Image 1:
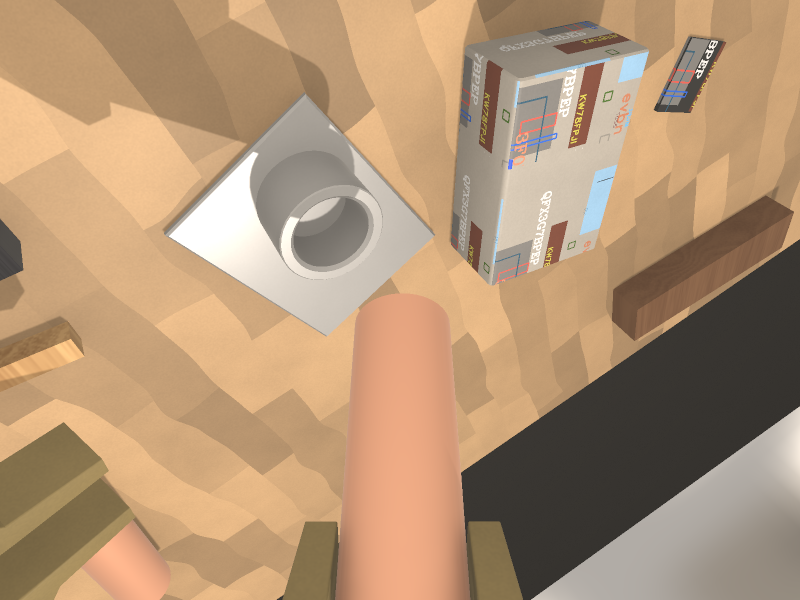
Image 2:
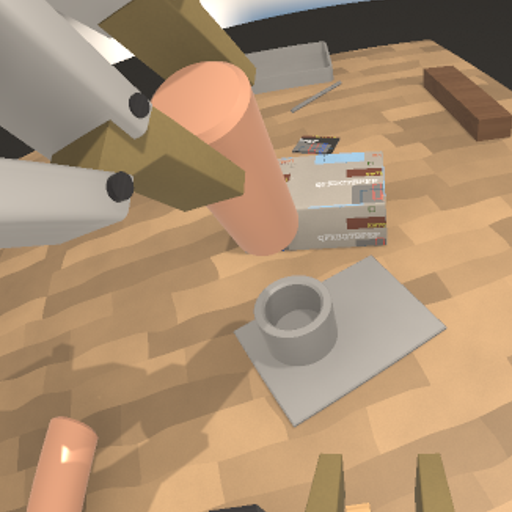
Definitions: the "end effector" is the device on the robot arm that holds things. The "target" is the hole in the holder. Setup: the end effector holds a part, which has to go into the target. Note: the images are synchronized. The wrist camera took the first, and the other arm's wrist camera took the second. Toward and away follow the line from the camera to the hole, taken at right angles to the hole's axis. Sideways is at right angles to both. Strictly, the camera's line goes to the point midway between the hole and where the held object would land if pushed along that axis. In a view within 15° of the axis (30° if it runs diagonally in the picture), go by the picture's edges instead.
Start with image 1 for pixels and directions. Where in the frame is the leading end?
(402, 321)

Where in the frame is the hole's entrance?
(333, 235)

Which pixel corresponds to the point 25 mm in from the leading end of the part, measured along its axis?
(402, 397)

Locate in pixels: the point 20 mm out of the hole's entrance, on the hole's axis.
(359, 271)

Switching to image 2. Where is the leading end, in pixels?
(266, 225)

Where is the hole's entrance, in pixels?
(292, 304)

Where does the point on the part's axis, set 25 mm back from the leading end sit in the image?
(250, 197)

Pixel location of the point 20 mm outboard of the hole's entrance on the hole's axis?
(283, 274)

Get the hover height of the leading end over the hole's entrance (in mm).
46.0

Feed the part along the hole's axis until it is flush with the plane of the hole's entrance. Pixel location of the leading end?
(289, 302)

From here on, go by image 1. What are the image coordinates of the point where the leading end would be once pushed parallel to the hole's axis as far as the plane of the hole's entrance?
(335, 231)

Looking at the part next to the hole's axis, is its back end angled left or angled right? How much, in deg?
26.2° left

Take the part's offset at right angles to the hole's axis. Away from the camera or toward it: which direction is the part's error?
Toward the camera.

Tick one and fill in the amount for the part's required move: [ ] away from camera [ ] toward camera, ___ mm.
Away from camera, 0.9 mm
